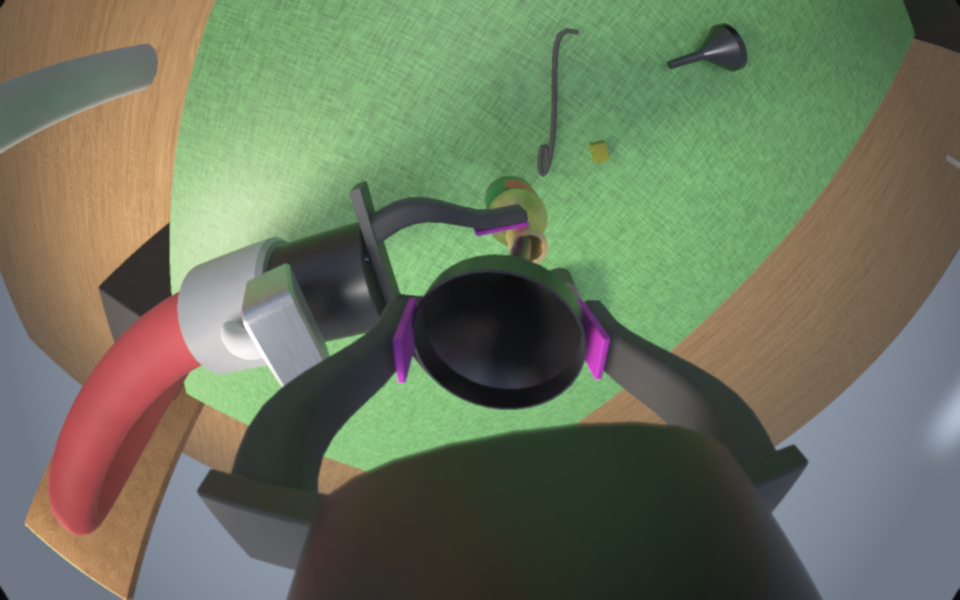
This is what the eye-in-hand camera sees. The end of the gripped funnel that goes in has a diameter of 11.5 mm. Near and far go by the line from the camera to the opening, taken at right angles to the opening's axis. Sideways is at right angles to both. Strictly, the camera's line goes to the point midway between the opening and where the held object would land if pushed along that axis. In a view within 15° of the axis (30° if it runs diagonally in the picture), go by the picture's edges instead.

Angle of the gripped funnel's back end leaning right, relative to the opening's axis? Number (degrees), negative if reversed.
-12

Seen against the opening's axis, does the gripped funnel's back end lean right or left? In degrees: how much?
12° left

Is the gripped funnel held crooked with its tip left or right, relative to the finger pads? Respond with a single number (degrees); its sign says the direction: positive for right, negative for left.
13

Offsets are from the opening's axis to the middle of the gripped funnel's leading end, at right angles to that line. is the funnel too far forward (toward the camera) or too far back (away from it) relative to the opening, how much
too far forward, 5.5 mm

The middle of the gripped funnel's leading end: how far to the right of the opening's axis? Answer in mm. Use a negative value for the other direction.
-2.7

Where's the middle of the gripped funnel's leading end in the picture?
(522, 244)

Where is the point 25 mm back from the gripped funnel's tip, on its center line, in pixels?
(517, 264)

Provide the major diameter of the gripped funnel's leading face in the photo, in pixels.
18

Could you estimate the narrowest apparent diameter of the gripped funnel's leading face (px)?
16

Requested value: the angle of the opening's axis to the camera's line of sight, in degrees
24

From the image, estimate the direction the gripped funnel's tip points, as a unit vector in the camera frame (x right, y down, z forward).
[0.20, -0.50, 0.84]

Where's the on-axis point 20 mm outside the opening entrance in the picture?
(535, 264)

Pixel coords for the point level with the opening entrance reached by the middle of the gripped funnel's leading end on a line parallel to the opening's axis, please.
(521, 241)

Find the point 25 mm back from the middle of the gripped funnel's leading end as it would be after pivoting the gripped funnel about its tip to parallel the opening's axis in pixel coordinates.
(529, 265)

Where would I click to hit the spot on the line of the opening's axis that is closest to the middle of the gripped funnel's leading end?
(530, 251)
